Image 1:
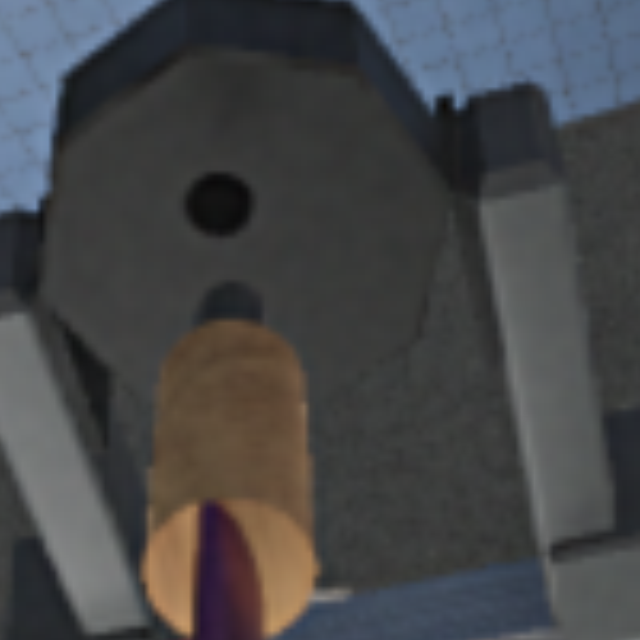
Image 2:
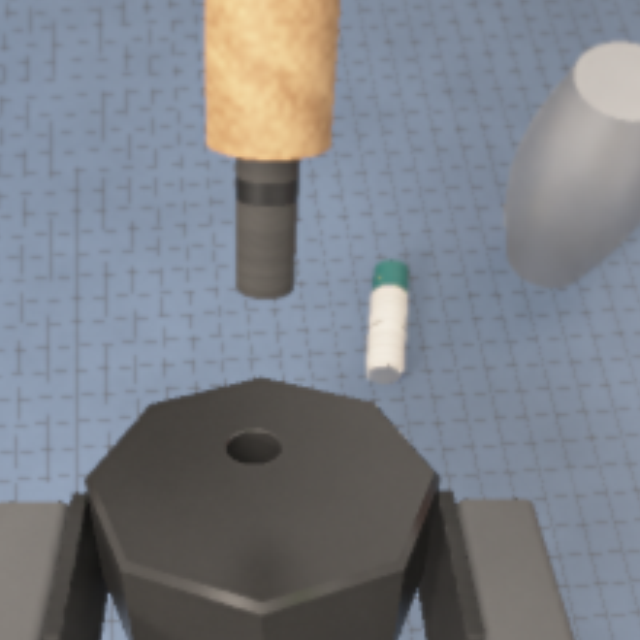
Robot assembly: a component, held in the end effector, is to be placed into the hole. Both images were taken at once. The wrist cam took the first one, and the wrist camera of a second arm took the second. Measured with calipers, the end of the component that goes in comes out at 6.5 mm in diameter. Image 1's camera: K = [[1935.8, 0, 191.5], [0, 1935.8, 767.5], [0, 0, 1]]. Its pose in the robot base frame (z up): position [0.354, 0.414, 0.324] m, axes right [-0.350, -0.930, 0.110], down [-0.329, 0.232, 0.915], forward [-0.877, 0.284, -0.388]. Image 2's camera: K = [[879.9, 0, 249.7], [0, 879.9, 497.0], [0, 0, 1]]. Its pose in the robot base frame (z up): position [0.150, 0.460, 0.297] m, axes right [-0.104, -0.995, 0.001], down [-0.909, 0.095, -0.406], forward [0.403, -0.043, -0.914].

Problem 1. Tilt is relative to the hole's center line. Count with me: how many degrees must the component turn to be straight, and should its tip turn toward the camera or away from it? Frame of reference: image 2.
6 degrees, away from the camera.
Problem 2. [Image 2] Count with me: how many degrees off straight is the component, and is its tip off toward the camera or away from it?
6 degrees, toward the camera.
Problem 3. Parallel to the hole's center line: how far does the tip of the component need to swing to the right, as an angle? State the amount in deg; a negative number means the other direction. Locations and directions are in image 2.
2
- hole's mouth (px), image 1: [219, 205]
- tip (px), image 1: [231, 314]
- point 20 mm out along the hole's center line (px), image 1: [217, 308]
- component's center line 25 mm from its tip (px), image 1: [230, 441]
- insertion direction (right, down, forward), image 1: [0.02, -0.69, 0.72]
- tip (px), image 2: [264, 288]
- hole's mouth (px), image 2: [253, 446]
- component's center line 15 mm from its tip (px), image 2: [268, 146]
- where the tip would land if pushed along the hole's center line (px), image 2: [265, 445]
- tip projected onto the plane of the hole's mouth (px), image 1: [232, 200]
